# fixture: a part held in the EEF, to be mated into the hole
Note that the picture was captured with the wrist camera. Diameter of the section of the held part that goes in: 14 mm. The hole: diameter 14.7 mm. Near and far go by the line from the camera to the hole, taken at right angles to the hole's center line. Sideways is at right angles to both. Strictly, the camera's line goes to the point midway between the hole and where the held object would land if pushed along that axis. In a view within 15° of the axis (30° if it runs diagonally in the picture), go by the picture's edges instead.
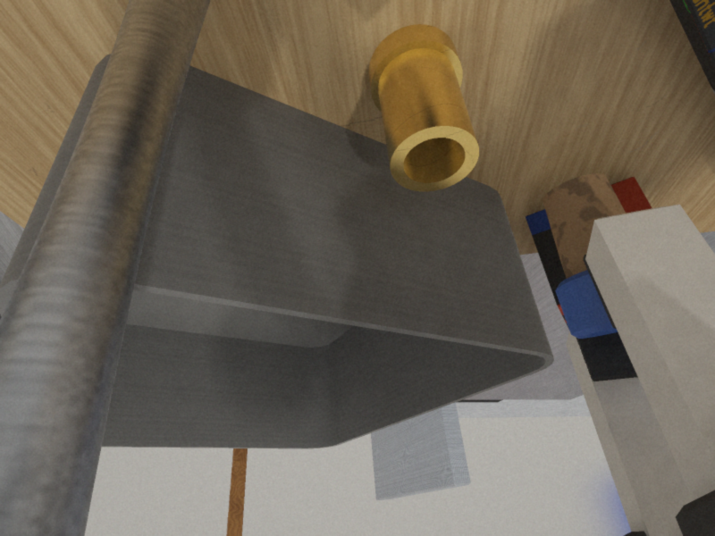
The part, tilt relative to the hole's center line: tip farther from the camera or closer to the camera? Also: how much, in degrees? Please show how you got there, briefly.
If it were straight, the part would be seen about 56° from end-on
It's seen about 70° from end-on
Its rear end leans 70 - 56 = 14° farther from the camera, so its tip points closer to the camera
Answer: closer, 14°
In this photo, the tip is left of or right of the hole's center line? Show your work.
Tip at [573, 190], hole at [434, 161]
Gap along the axis ≈ 15.8 mm
Pushed straight in, it lands at [549, 137]
Its miss has a component of 117.5 px right
Scale that way ≈ 4.63 px/mm
Offset = 117.5 / 4.63 = 25.4 mm
Answer: right
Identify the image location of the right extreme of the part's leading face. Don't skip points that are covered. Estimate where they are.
[606, 178]
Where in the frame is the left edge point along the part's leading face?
[542, 200]
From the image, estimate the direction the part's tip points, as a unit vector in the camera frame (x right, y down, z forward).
[-0.18, -0.93, 0.33]
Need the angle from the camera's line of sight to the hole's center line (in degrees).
47°
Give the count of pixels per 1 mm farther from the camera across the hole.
3.0
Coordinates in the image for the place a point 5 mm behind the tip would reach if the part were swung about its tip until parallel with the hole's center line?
[582, 208]
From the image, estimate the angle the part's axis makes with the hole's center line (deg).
14°
